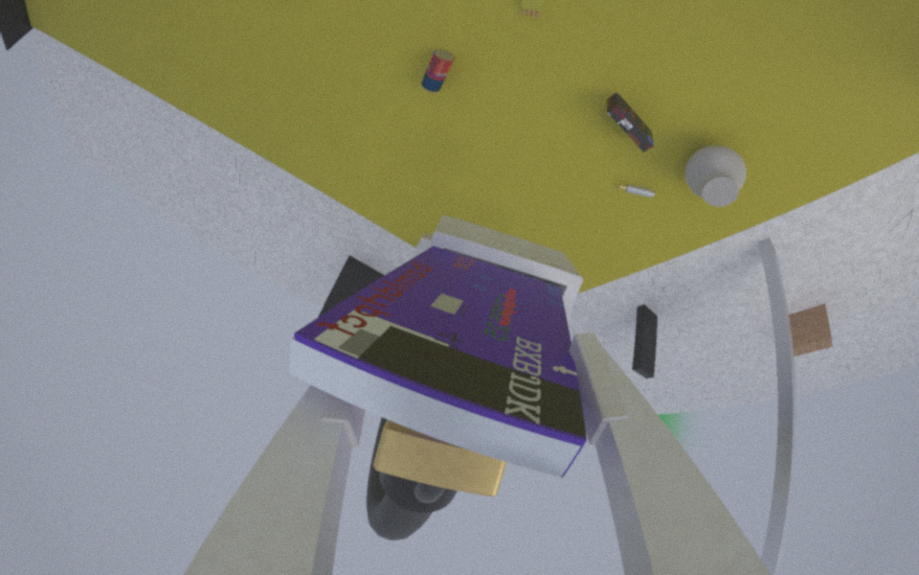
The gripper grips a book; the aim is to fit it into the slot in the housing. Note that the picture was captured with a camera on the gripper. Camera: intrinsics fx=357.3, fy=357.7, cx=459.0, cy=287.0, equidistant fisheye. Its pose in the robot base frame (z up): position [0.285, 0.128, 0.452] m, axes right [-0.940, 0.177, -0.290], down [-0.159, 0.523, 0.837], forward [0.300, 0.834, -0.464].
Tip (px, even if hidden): (493, 277)
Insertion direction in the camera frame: [0.05, -0.38, 0.92]
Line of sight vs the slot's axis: 21°
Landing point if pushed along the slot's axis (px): (492, 272)
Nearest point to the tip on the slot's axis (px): (504, 284)

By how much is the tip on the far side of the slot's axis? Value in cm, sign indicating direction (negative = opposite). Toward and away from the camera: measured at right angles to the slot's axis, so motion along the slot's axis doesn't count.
-0.45

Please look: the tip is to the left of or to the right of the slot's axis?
Left

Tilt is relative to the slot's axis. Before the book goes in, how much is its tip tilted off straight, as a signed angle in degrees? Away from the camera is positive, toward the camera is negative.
+7°

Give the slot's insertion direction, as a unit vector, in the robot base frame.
[0.29, 0.58, -0.76]

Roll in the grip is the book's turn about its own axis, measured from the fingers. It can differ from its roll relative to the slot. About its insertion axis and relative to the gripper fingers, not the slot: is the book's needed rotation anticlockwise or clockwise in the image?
anticlockwise

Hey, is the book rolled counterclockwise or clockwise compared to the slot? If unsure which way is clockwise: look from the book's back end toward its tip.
Counterclockwise

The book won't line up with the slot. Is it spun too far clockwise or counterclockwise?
It's spun 2° too far counterclockwise.

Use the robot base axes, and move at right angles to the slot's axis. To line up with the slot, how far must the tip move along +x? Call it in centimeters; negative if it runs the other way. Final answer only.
-0.54

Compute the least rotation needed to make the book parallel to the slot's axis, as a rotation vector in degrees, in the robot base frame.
[-5, -6, -7]

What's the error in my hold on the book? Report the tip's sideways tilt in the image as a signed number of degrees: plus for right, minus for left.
8°
